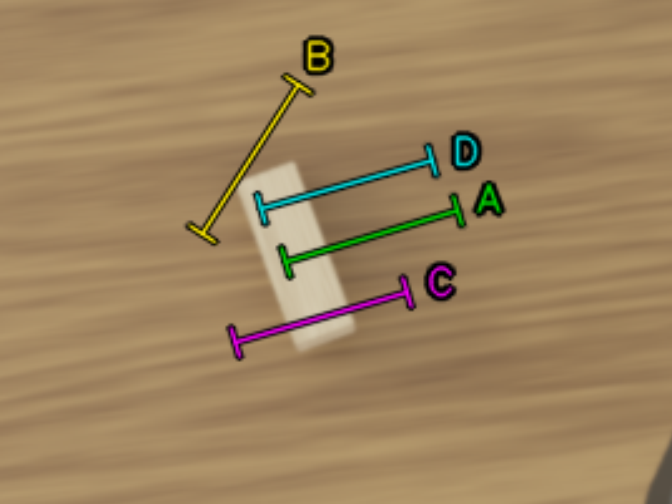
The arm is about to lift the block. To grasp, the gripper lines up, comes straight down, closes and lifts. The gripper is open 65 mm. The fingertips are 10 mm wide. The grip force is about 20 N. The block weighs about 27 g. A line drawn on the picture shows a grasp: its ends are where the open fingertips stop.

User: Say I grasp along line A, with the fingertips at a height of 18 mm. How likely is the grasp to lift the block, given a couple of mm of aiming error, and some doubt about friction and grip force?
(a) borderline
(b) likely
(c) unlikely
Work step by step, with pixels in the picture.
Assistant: Open fingertips: [285, 262] and [457, 210]
Way in: a finger hits the block at [284, 270].
Answer: c
